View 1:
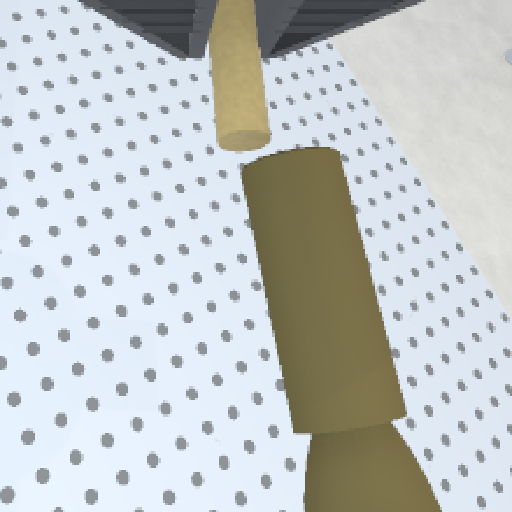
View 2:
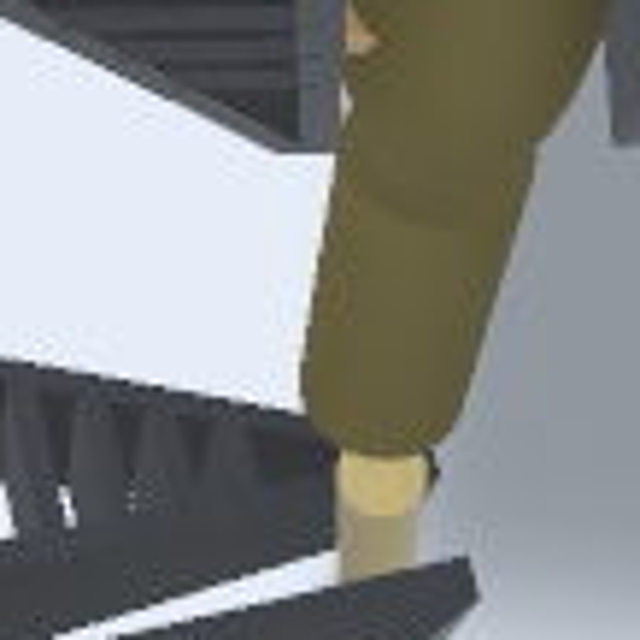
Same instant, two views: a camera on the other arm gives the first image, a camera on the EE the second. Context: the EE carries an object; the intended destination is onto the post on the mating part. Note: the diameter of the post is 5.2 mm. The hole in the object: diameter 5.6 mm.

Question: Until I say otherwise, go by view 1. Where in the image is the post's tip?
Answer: [243, 141]

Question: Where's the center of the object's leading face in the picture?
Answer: [289, 160]

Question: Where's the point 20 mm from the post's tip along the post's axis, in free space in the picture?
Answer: [266, 360]

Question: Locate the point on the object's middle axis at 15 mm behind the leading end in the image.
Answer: [326, 321]

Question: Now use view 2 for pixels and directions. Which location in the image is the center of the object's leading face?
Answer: [381, 387]

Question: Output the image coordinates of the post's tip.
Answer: [382, 472]

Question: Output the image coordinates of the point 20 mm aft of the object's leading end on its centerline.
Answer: [428, 187]

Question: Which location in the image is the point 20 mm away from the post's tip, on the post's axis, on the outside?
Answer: [391, 341]

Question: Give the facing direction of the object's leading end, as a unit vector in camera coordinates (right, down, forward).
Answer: [-0.12, 0.62, 0.78]

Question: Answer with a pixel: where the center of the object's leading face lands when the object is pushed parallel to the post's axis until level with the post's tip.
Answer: [380, 397]

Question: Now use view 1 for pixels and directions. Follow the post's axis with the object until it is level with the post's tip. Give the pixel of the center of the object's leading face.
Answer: [286, 145]

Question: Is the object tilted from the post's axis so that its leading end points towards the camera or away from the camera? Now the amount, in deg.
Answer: 9 deg towards

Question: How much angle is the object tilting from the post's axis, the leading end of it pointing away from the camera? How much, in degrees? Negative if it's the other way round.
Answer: -9

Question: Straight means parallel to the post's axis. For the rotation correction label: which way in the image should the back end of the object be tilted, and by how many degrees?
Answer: Left, 6°

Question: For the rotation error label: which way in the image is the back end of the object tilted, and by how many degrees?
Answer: Right, 6°

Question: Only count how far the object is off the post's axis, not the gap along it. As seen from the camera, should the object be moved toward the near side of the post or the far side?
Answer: near

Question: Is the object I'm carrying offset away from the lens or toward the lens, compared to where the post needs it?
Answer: It's offset away from the lens.

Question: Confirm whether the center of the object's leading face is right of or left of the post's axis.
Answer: Right

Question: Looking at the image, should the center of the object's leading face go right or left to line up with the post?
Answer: Left

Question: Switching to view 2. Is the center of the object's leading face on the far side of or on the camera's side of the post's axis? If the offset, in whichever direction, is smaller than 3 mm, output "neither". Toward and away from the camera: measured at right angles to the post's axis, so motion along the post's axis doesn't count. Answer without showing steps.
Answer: Far side
